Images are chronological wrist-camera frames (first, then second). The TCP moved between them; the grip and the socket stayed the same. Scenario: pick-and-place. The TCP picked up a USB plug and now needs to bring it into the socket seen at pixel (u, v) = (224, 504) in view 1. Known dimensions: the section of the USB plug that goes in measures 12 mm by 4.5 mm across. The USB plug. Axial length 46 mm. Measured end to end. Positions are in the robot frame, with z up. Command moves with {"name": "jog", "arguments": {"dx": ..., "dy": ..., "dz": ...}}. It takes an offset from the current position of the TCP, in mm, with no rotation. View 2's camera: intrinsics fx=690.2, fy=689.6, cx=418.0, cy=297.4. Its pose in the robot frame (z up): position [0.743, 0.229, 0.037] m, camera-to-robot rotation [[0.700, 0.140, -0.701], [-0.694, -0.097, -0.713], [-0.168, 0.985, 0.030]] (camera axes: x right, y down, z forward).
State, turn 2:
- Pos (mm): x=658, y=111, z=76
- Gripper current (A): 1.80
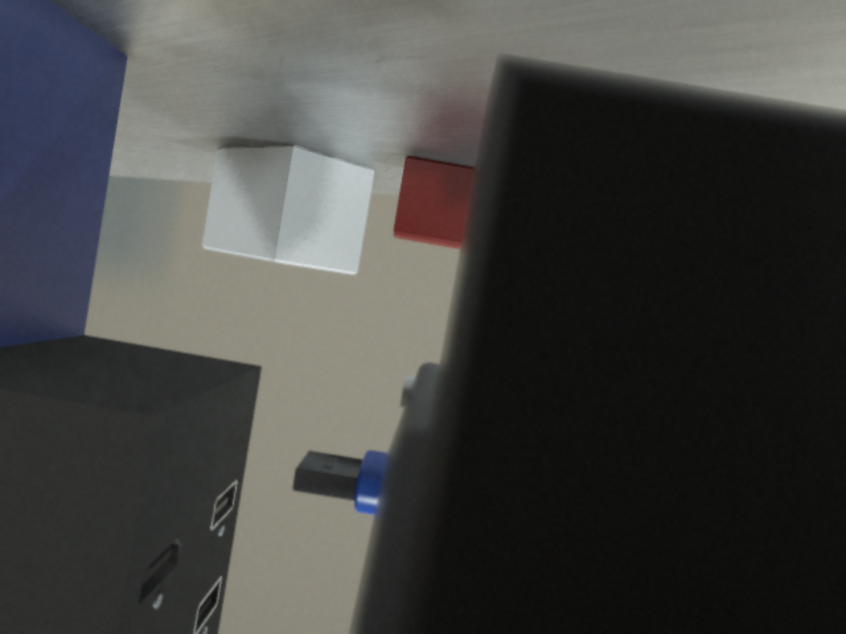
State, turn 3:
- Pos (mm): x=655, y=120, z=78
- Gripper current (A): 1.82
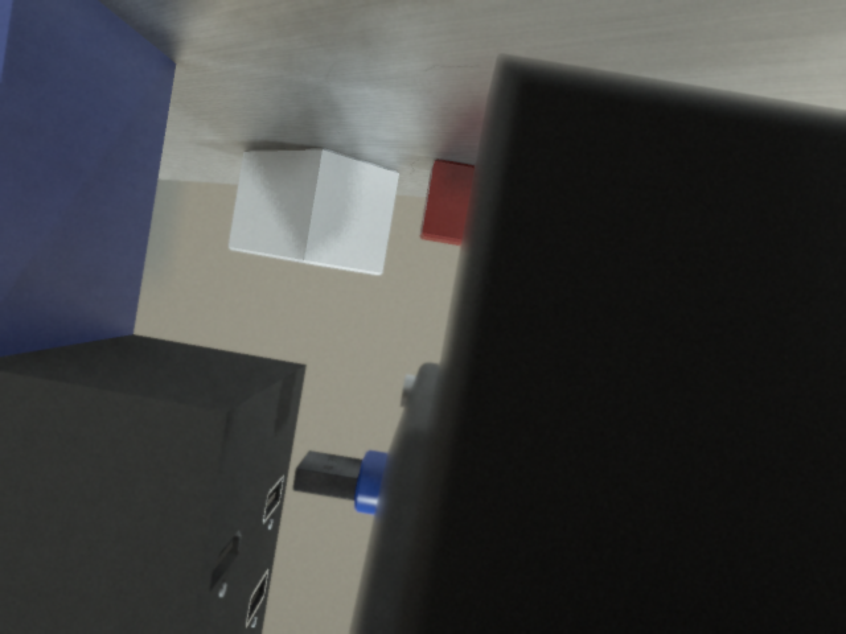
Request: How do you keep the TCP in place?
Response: {"name": "jog", "arguments": {"dx": 0, "dy": 0, "dz": 0}}

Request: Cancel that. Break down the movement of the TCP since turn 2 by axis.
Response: x=-3, y=9, z=2

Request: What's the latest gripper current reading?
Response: 1.82 A
